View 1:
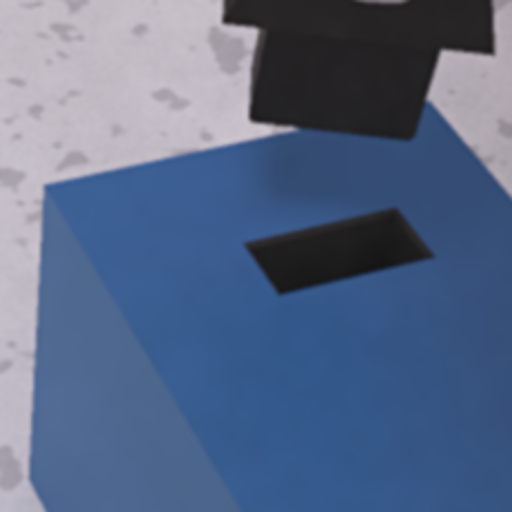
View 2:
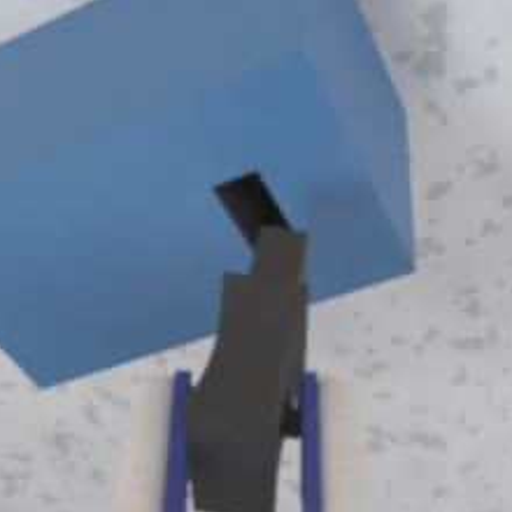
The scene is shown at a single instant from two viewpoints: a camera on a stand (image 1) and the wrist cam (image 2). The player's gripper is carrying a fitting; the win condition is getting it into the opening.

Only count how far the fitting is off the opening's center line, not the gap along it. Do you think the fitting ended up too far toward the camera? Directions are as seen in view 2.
Yes
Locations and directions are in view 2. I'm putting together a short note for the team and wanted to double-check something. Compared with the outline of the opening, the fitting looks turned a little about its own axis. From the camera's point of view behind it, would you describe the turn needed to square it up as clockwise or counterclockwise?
Counterclockwise
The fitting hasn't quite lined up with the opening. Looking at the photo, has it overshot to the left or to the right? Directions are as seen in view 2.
It has overshot to the right.
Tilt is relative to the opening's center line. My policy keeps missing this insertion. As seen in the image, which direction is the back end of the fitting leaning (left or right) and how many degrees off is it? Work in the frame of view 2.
Left, 8.7 degrees
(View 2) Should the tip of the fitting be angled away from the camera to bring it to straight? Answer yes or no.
yes
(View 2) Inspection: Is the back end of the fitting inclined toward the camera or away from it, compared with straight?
The back end is inclined 2.5° away from the camera.
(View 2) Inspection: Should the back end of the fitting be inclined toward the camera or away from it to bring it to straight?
The back end should be inclined 2.5° toward the camera.
